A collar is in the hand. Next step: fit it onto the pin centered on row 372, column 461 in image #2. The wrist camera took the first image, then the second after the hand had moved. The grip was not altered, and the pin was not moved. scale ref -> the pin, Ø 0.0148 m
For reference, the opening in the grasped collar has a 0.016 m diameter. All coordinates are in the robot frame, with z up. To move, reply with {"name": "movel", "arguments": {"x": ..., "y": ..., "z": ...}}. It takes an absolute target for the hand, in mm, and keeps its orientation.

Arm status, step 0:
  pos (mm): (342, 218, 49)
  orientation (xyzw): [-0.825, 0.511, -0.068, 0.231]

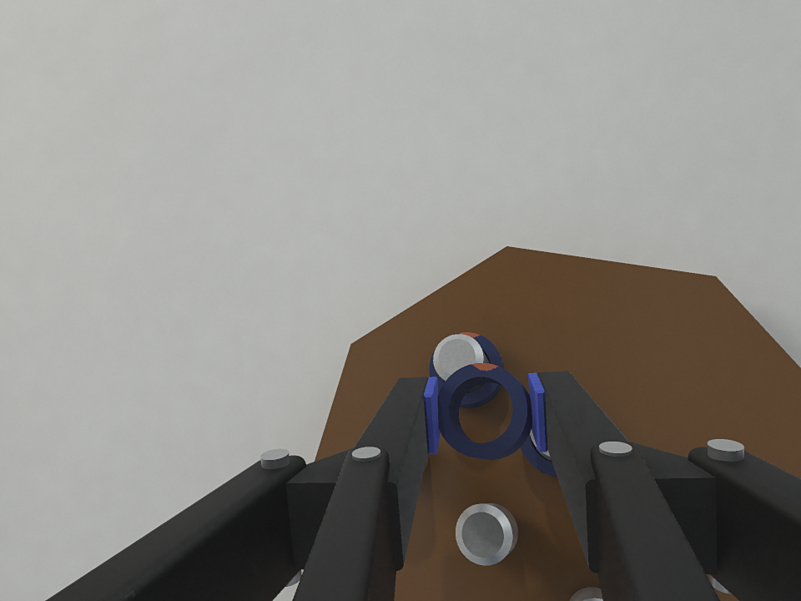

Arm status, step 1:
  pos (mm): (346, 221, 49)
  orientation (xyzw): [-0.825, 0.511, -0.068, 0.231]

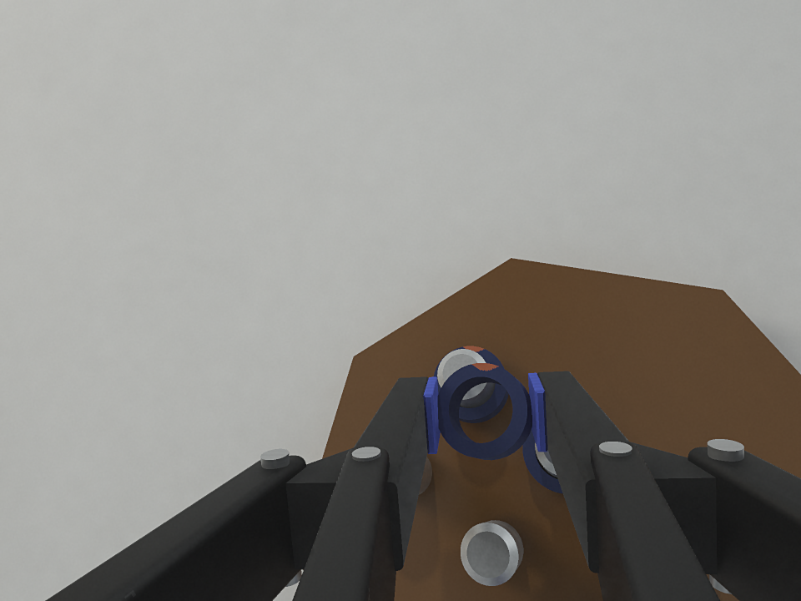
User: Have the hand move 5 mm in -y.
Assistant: {"name": "movel", "arguments": {"x": 346, "y": 216, "z": 49}}

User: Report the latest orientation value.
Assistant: [-0.825, 0.511, -0.068, 0.231]

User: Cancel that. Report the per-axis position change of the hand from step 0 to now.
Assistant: (4, 3, 0)
